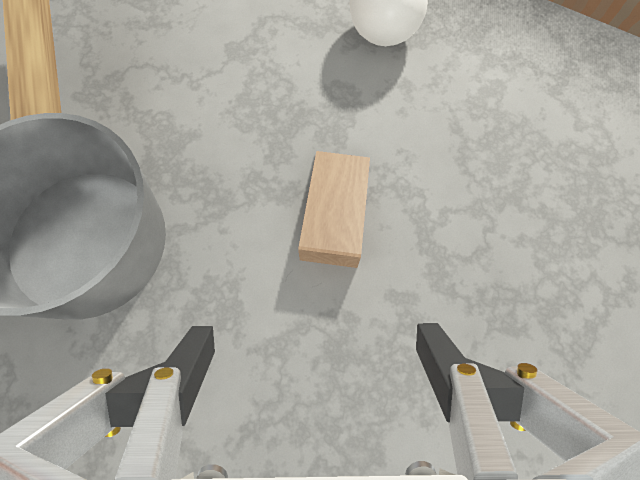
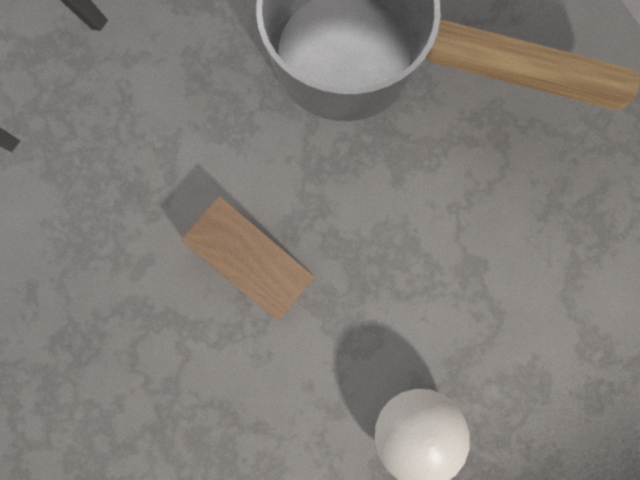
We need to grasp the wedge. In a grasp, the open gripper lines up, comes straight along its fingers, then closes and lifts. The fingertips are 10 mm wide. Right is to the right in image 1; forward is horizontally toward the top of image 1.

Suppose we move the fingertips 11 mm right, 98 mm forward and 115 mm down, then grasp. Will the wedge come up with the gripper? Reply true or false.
false

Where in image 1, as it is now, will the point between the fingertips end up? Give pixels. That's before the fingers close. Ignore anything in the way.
(333, 200)

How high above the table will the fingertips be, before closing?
19 mm

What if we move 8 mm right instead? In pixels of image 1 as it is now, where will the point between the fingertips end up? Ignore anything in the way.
(341, 339)
